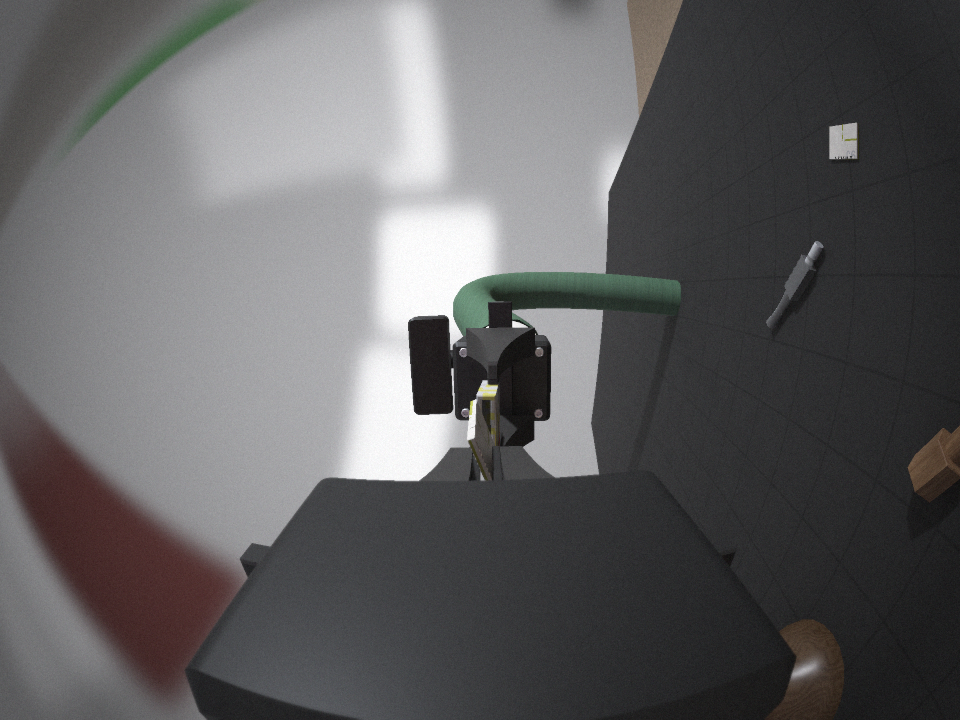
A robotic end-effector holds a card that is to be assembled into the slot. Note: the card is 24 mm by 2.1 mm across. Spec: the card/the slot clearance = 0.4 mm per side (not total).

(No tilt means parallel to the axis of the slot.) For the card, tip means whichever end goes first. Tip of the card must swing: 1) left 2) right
2

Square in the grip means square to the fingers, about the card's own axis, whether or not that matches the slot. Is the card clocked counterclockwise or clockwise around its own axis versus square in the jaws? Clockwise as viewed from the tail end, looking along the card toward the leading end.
Counterclockwise

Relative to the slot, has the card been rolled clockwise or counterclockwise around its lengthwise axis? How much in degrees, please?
19° counterclockwise

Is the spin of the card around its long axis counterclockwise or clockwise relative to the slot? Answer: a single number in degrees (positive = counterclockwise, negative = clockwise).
19

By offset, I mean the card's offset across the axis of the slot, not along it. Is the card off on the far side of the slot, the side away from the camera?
No

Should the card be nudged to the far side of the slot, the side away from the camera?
Yes

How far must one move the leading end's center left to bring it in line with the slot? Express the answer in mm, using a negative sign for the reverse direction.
-0.5

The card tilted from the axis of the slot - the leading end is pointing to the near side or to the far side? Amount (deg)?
0°

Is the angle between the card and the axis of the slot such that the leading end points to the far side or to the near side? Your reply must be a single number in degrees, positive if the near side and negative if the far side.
0
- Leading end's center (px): (486, 431)
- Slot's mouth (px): (486, 434)
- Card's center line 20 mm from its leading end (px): (486, 457)
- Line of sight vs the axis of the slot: 22°
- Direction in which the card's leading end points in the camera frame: [0.01, -0.20, 0.98]
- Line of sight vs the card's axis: 23°
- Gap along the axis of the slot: 1.6 mm
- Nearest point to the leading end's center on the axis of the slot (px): (486, 436)
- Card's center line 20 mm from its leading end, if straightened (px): (479, 455)
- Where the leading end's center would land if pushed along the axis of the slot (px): (486, 429)
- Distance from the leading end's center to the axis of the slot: 1.9 mm
